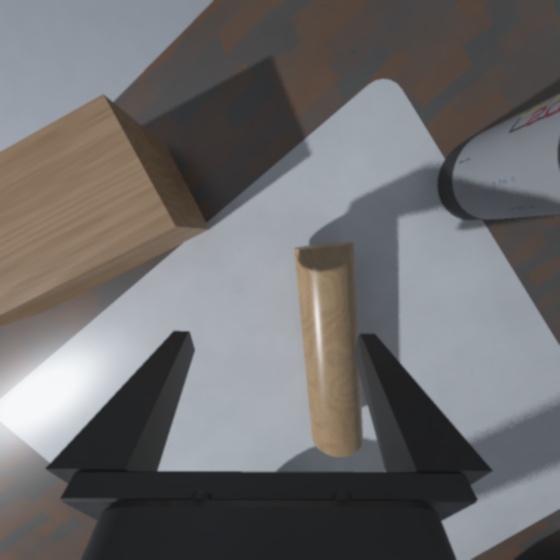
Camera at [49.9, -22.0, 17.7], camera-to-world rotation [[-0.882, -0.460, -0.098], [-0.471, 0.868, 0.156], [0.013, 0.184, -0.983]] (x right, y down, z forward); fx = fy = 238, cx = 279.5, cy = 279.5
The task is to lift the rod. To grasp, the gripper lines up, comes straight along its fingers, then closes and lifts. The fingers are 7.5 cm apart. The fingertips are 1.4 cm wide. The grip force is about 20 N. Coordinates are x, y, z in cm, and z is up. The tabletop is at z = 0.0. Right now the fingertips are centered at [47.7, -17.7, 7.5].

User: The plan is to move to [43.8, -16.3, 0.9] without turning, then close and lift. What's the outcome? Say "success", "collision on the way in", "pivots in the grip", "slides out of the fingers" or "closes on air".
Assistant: success

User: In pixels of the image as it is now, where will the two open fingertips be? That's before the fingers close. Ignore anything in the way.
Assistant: [263, 340] and [362, 341]
